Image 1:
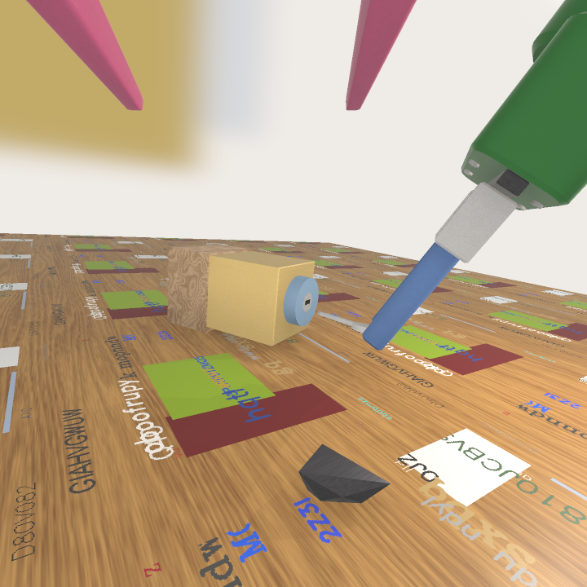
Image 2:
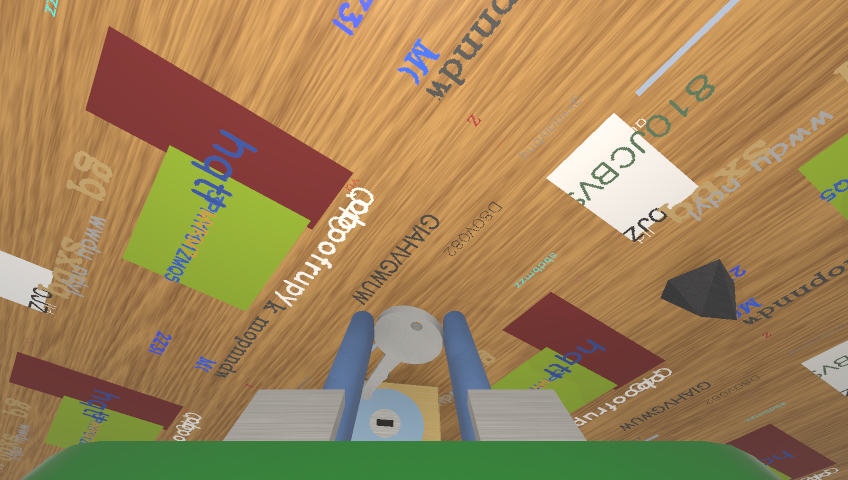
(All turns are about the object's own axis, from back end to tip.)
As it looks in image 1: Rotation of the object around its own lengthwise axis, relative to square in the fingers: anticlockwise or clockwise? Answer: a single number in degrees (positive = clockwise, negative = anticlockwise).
13
